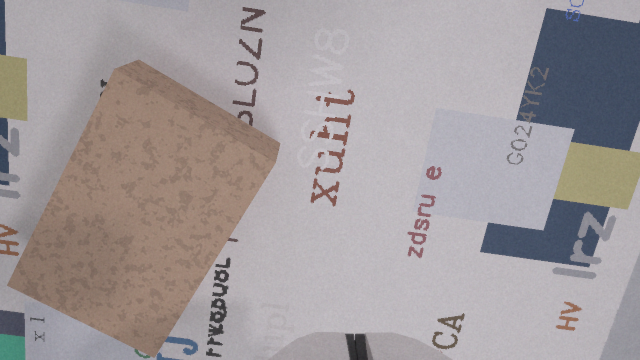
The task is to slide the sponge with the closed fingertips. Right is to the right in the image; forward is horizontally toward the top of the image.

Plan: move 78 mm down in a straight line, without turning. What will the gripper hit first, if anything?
Nothing
